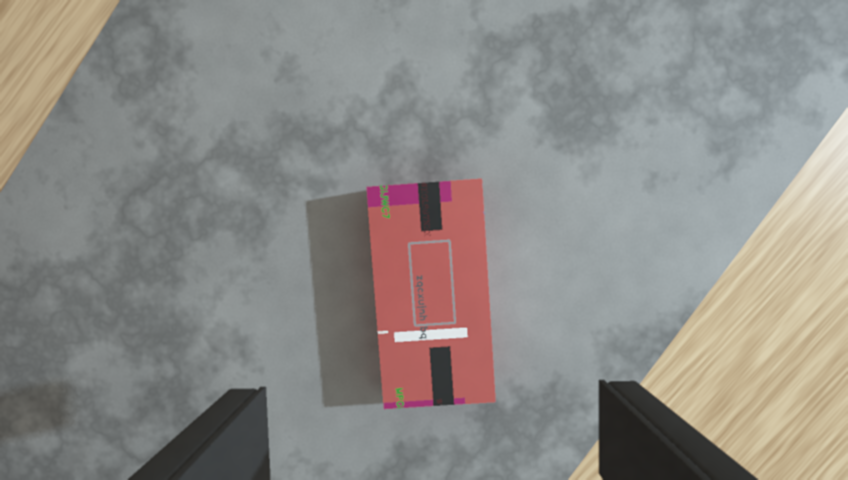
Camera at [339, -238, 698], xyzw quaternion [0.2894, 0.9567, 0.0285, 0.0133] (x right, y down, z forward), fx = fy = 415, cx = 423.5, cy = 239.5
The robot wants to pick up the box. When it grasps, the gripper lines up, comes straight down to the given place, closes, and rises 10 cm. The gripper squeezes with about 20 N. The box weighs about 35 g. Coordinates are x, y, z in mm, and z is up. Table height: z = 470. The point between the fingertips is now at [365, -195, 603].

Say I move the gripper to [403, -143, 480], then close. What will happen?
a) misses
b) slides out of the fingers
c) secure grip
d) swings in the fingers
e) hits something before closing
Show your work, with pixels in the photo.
Open fingertips: [354, 427] and [496, 424]
Their height above the table: 10 mm
Way in: clear.
Between the pads: nothing. They close 4 mm to the side of it.
Answer: a

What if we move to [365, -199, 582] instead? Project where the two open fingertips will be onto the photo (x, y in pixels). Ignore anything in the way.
[289, 382] and [560, 377]
